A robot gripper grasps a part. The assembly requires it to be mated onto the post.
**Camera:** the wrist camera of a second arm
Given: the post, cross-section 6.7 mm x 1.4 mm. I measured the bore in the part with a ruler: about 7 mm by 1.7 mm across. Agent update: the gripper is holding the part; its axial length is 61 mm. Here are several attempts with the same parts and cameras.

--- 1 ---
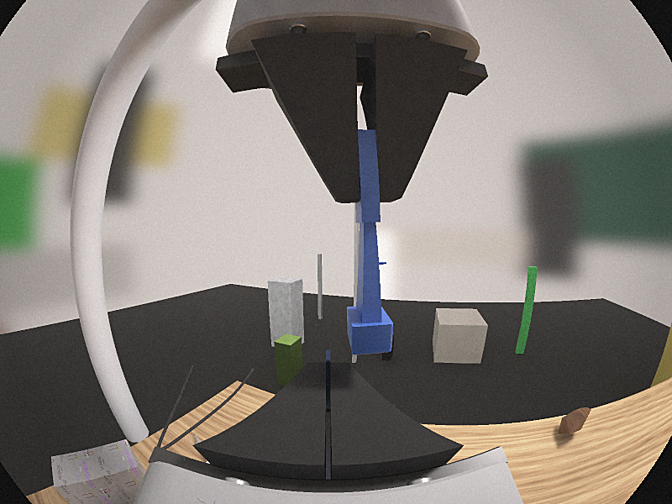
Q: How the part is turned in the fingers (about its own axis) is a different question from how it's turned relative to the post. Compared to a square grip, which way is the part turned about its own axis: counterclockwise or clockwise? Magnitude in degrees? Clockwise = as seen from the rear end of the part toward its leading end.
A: 1 deg counterclockwise

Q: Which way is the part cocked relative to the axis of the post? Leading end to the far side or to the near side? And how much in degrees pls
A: 0 deg

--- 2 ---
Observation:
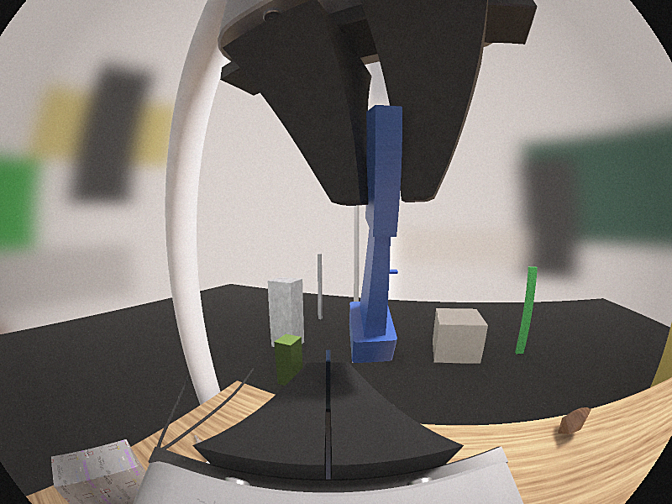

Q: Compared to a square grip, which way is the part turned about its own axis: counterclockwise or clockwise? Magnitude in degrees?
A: 23 deg counterclockwise

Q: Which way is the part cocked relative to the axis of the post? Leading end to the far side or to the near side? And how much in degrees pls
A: 20 deg to the far side

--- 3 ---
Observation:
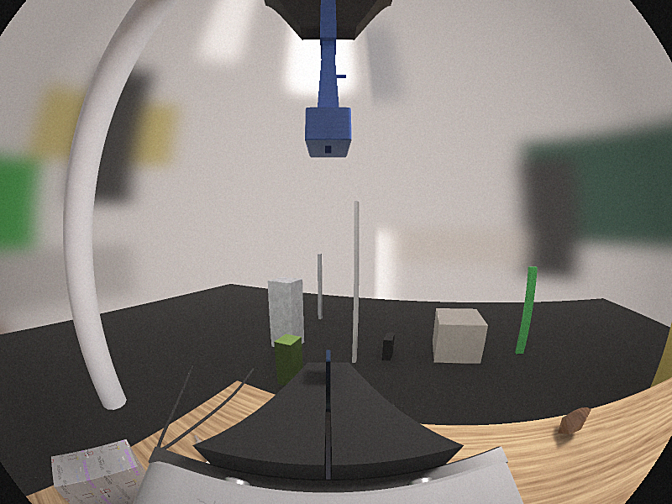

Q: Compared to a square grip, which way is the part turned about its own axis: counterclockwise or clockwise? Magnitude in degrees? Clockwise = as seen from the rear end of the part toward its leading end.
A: 0 deg

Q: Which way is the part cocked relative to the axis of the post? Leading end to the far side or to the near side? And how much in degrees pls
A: 0 deg

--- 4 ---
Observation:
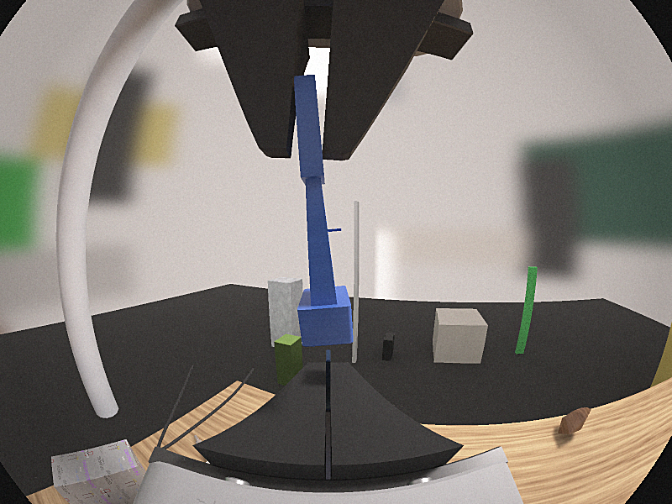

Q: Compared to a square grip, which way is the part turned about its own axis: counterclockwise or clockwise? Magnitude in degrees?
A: 0 deg

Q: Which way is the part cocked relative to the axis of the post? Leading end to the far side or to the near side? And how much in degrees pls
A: 0 deg

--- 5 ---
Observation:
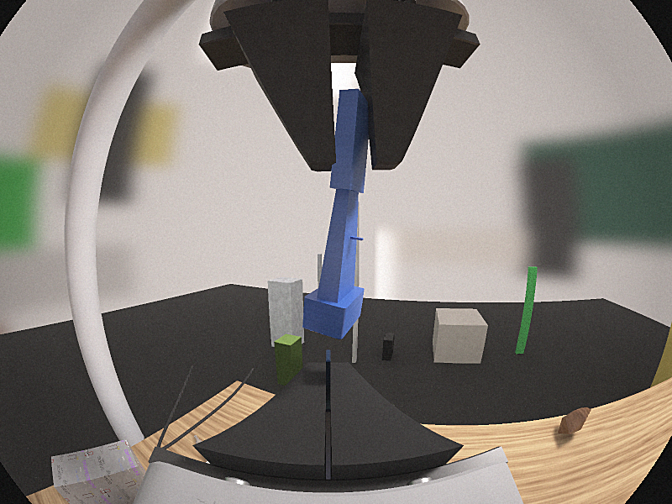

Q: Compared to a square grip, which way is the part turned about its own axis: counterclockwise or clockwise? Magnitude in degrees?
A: 24 deg clockwise

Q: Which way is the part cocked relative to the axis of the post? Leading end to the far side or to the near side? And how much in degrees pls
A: 5 deg to the far side

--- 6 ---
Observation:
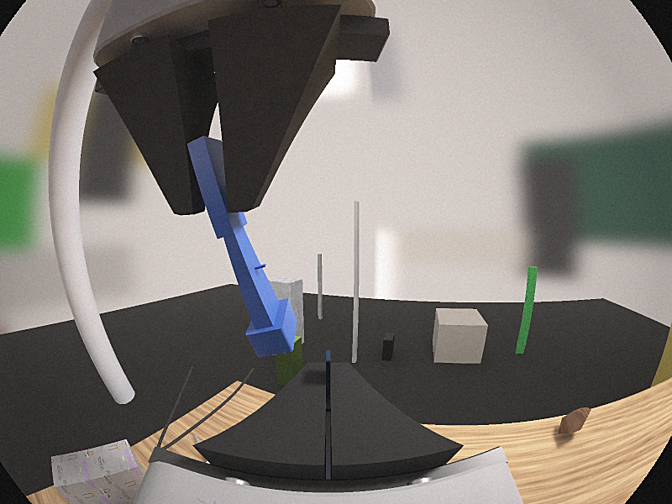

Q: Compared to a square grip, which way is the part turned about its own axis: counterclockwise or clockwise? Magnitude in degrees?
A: 2 deg counterclockwise

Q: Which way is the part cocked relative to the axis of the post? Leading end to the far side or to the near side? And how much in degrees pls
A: 10 deg to the far side

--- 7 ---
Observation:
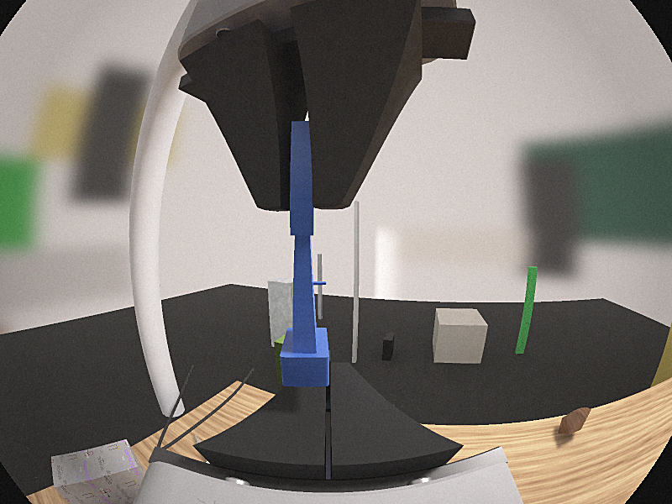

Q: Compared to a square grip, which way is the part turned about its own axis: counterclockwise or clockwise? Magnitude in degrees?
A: 21 deg counterclockwise

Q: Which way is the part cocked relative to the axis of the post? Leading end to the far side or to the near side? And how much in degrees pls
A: 0 deg

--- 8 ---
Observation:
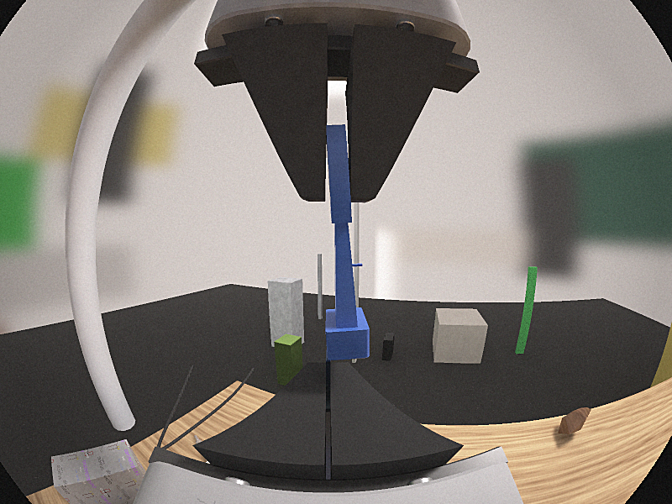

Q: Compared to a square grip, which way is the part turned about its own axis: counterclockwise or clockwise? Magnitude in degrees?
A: 0 deg

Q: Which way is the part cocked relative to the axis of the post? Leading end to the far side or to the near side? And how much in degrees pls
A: 1 deg to the far side
